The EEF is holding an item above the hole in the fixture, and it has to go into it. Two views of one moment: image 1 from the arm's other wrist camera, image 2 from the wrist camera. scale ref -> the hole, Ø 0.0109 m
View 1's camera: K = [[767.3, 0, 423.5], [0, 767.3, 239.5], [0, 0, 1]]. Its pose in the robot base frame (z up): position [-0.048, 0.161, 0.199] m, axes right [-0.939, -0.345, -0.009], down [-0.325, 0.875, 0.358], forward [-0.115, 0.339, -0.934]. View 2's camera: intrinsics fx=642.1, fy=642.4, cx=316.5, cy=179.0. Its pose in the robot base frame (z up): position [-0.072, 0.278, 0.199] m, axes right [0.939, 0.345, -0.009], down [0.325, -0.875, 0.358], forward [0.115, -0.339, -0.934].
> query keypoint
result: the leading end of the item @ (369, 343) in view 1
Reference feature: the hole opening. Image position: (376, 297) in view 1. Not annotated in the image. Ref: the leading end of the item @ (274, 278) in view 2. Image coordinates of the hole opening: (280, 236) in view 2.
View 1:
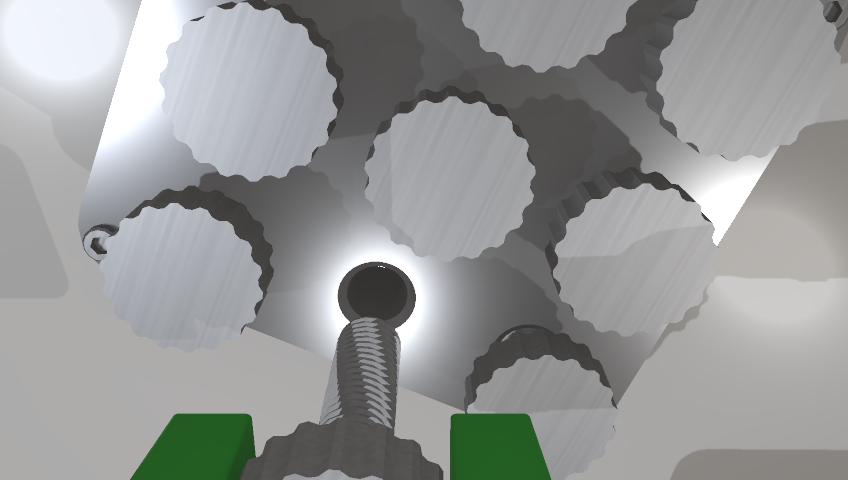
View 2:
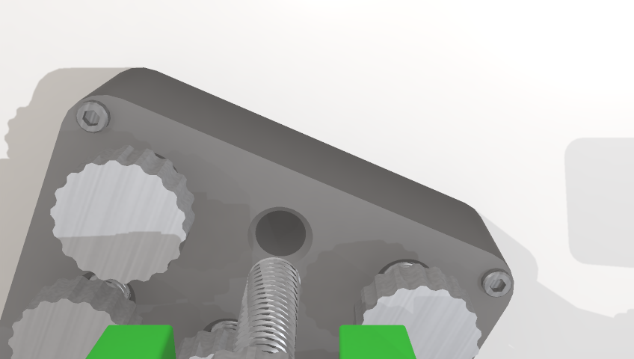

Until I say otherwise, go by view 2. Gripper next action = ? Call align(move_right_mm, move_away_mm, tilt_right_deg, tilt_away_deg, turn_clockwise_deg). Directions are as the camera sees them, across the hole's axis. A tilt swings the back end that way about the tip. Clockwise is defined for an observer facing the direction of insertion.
align(0.0, -0.3, 0, 0, 0)
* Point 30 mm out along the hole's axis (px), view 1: (362, 389)
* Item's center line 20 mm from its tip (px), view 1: (358, 417)
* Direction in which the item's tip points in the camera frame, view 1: [0.01, -0.36, 0.93]
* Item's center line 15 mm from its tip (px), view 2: (267, 324)
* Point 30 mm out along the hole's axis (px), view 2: (269, 315)
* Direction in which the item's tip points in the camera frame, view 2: [0.01, -0.36, 0.93]
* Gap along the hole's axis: 17.2 mm
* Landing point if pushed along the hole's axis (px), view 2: (280, 238)
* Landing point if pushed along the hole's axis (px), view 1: (376, 296)
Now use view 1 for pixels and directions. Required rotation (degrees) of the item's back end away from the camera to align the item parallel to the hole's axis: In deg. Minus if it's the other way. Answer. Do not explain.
0.0
